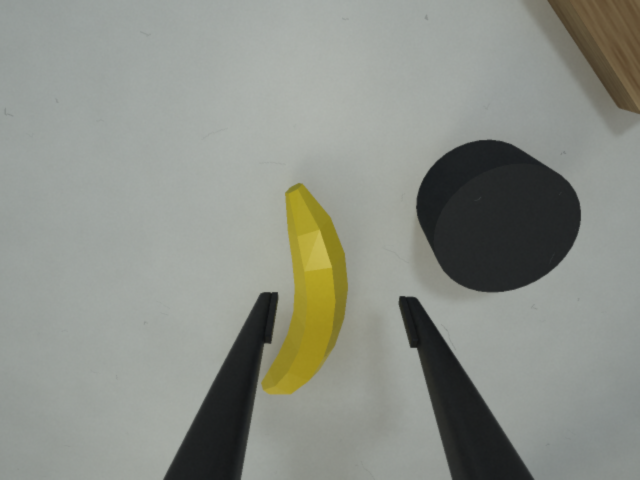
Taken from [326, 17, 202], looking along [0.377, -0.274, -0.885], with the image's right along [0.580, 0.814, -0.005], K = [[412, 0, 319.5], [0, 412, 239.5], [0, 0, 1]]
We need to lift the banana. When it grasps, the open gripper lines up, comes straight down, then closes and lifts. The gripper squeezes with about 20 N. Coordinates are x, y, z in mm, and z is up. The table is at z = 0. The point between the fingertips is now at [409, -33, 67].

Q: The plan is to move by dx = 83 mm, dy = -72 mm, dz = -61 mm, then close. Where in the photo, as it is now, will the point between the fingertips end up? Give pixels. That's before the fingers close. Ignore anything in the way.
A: [315, 379]

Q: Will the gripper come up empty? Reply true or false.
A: true

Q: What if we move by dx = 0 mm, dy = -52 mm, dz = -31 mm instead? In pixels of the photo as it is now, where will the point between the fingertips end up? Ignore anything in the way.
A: [250, 310]

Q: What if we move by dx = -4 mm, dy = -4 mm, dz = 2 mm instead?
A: [325, 299]

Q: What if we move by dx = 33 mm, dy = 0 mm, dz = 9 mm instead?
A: [385, 364]

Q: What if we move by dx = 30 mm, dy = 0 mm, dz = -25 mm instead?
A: [372, 308]

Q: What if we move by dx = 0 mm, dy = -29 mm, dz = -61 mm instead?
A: [291, 257]

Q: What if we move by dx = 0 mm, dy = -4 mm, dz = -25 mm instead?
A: [329, 268]

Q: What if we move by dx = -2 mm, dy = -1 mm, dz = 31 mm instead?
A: [335, 350]
